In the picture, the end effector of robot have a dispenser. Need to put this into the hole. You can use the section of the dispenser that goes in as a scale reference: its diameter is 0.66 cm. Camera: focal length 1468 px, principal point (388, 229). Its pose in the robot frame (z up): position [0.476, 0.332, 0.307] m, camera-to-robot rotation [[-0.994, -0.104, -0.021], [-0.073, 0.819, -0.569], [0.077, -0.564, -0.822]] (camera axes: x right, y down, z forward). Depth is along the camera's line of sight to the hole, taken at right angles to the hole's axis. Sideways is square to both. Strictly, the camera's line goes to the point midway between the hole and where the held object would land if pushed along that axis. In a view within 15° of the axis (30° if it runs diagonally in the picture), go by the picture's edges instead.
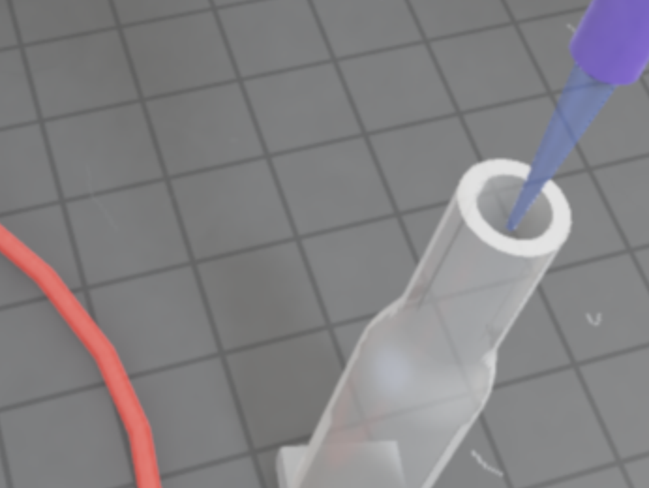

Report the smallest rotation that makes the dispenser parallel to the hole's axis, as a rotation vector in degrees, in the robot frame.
[-7, 3, -1]
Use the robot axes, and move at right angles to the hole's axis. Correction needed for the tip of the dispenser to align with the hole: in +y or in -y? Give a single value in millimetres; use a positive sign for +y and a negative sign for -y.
-14.5
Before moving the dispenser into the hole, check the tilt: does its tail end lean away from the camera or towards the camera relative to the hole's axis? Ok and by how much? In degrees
Away, 7°
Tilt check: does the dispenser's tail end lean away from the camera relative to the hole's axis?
Yes
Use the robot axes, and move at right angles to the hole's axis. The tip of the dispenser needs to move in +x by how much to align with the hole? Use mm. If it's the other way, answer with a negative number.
-4.7
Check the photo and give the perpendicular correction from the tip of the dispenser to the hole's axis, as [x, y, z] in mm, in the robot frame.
[-4.7, -14.5, -1.7]
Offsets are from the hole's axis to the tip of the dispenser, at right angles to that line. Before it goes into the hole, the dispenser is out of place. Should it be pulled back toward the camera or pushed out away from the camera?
Pushed out
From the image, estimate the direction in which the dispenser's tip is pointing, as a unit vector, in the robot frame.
[0.23, 0.17, -0.96]
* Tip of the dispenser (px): (509, 227)
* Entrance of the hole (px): (514, 206)
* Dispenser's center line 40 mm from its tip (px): (622, 26)
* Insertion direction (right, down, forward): [-0.27, 0.58, 0.77]
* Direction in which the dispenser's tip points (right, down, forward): [-0.31, 0.66, 0.69]
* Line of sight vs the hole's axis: 42°
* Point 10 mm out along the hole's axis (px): (535, 169)
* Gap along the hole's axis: 12.3 mm
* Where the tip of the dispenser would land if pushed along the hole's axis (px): (483, 272)
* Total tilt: 7°
